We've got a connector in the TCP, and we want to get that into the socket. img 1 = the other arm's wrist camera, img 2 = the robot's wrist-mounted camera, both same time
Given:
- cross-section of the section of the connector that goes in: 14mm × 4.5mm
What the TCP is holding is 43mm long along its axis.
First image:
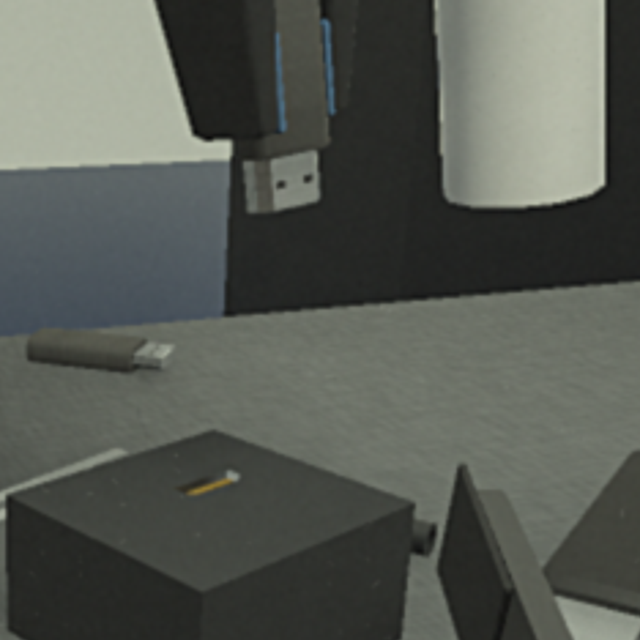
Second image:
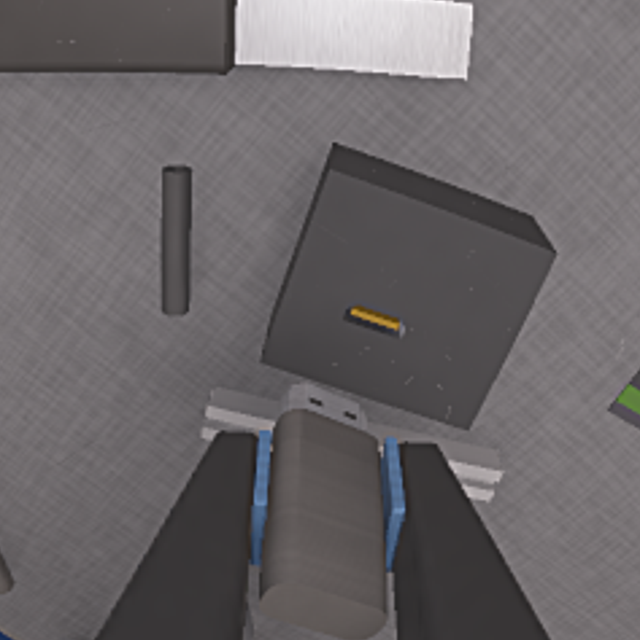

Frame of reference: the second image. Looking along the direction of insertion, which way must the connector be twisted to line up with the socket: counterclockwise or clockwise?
counterclockwise

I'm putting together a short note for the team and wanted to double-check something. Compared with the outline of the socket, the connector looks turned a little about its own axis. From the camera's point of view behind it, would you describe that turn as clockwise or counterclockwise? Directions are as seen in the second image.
Clockwise

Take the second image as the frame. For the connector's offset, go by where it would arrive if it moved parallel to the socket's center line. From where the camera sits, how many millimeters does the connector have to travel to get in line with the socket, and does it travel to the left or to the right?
9.0 mm, to the right

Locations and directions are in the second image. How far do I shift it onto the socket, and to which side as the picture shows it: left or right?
9.0 mm to the right

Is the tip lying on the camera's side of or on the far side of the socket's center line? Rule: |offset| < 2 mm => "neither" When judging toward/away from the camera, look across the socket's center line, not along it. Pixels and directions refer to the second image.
Camera's side

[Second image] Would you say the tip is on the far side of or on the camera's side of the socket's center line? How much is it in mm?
Camera's side, 8.4 mm

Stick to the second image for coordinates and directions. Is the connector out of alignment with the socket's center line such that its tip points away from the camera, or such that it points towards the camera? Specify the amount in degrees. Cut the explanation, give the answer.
Towards, 8°

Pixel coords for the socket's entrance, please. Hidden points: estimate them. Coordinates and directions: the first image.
[210, 482]

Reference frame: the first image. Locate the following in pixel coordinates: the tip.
[287, 206]

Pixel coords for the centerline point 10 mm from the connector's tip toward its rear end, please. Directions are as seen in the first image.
[283, 147]

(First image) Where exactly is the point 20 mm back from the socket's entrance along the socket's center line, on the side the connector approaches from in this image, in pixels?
[214, 378]

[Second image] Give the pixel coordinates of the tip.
[326, 402]

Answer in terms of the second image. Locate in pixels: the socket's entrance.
[375, 320]

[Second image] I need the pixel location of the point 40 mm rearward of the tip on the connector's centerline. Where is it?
[324, 595]

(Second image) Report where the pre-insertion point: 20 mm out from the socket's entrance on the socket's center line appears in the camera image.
[377, 362]

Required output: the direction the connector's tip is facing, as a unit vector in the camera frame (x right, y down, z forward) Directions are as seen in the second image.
[0.07, -0.56, 0.83]

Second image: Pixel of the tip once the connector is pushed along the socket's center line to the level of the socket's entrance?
[335, 286]

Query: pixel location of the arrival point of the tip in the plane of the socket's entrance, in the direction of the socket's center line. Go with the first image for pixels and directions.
[271, 475]

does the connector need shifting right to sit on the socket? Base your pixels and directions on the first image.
no

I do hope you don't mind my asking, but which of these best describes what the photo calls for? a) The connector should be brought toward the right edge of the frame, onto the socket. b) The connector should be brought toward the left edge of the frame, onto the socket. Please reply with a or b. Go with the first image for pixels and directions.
b
